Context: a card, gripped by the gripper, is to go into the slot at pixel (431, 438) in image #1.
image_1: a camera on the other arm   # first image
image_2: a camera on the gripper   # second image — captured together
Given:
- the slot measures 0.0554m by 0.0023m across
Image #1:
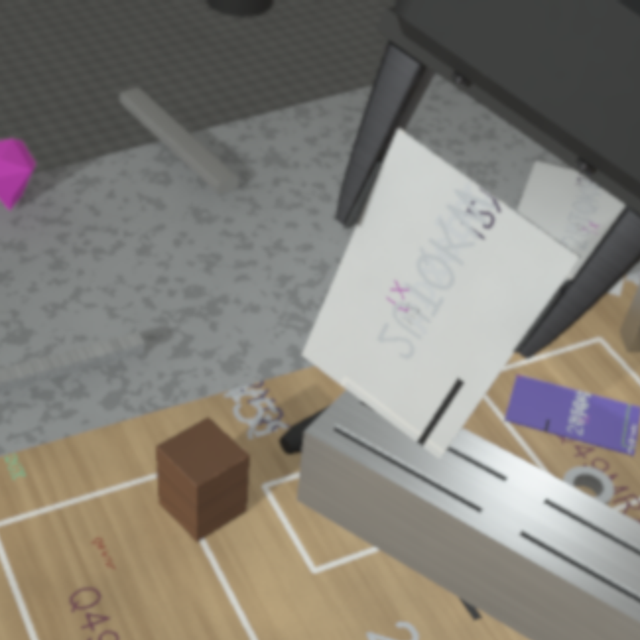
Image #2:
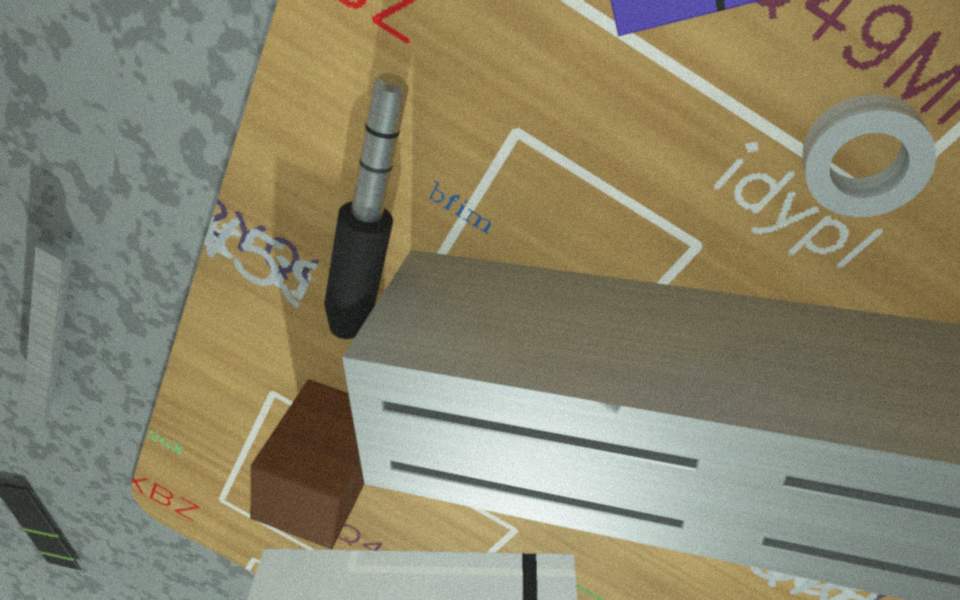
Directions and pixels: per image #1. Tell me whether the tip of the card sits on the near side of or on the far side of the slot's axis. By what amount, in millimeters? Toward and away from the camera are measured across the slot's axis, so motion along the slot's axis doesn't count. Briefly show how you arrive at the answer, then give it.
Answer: Image #1: tip at (370, 406), slot at (431, 438)
Image #2: tip at (417, 552), slot at (532, 434)
Let g be the gap along the axis, d the offset away from image #1's camera, and s the offset to the right in image #1
s ≈ -21.3 mm
In image #1 it looks 5.1 mm out along the axis: 0.7 g + 0.72 d + 0.03 s = 5.1
In image #2 it looks 25.2 mm out along the axis: 0.74 g - 0.56 d - 0.36 s = 25.2
Solving: g = 17.1 mm, d = -8.7 mm
=> 8.7 mm to the near side
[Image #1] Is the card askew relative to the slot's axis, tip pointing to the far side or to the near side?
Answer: far side
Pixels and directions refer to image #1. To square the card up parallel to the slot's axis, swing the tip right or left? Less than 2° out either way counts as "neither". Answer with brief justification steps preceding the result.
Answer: Tip at (370, 406)
50 mm back along its center line: (431, 295)
If it were straight, that would be at (394, 276)
The difference has a component of 40.4 px right
At about 3.71 px/mm, that's 40.4 / 3.71 = 10.9 mm
Its tail end leans asin(10.9 / 50) = 13° that way, so its tip points left
=> right
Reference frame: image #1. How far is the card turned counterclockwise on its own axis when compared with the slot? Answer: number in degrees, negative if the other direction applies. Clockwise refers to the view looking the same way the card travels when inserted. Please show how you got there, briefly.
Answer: Across its tip, its midline runs from (305, 357) to (436, 456)
Matched to the slot, that would run from (306, 356) to (435, 456)
So it's rolled about 1° counterclockwise
=> 1
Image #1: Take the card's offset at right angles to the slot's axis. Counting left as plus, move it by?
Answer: -21.3 mm
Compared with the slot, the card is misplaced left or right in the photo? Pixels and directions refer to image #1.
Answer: Left
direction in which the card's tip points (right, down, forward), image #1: [-0.26, 0.50, 0.83]
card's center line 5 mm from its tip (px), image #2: (414, 577)
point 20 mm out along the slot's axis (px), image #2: (505, 529)
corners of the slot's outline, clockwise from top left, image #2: (383, 401), (697, 460), (695, 469), (384, 410)
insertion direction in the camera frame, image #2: [0.26, -0.58, 0.77]
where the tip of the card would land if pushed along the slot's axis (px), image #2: (447, 476)
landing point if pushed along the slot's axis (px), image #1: (363, 443)
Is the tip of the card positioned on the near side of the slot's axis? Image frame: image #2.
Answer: no
